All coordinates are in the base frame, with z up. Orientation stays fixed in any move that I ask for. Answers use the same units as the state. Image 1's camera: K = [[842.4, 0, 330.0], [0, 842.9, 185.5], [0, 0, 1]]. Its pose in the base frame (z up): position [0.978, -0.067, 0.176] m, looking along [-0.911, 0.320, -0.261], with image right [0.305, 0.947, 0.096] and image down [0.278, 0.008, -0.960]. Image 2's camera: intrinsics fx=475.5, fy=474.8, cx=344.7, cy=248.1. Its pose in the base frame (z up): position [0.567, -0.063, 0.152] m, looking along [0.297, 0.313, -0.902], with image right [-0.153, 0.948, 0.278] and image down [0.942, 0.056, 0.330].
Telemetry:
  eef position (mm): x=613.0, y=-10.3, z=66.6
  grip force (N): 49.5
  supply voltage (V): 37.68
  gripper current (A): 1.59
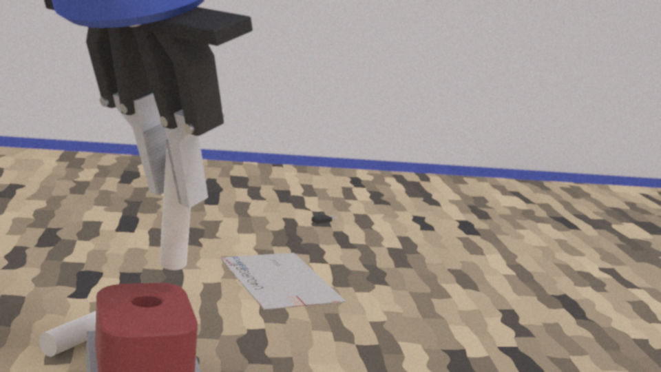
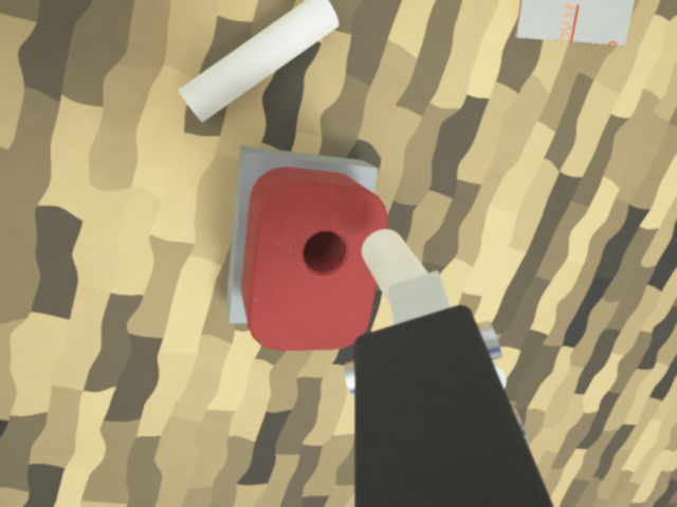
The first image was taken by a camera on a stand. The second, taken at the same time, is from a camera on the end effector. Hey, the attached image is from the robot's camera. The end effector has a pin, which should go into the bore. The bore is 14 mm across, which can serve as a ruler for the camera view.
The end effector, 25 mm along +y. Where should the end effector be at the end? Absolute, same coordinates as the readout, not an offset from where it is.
x=613.0, y=14.7, z=66.6
